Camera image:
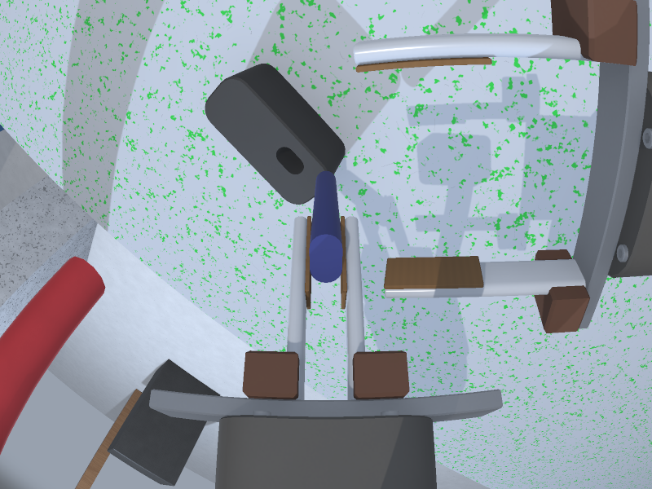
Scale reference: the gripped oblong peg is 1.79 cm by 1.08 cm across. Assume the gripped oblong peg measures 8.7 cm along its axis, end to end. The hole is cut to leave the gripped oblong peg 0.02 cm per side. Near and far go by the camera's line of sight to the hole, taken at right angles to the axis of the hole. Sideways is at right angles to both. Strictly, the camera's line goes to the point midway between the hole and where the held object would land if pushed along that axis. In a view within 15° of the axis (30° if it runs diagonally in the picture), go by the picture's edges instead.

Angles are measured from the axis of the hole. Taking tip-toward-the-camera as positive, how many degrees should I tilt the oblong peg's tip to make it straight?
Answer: 19 degrees

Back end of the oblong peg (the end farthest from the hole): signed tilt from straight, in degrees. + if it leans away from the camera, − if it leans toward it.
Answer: -19°

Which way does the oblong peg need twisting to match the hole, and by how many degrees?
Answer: Counterclockwise, 42°

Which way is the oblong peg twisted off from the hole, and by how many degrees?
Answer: Clockwise, 42°

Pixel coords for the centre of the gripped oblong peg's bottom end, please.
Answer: (326, 186)

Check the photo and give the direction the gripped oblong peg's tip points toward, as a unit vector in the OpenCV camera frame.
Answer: [0.00, -0.42, 0.91]

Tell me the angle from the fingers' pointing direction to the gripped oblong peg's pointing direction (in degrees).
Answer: 31 degrees

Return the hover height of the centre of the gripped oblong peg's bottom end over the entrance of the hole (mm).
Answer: 4.4 mm

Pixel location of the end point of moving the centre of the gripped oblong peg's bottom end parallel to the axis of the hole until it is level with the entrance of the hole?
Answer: (328, 183)

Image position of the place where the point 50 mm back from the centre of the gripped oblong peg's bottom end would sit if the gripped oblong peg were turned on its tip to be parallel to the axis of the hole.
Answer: (296, 239)
